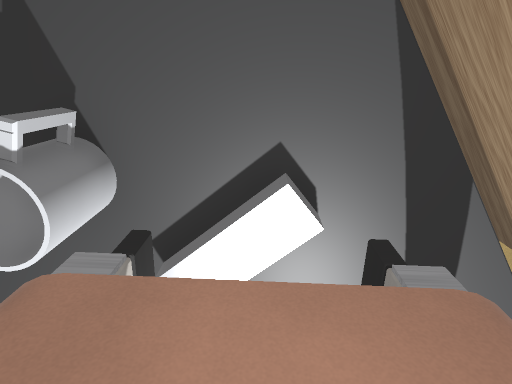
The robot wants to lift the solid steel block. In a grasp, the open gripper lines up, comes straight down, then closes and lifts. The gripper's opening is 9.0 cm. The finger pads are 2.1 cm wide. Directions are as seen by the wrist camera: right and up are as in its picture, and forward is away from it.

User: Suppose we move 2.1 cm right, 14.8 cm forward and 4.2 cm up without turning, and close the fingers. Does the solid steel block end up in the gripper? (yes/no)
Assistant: no
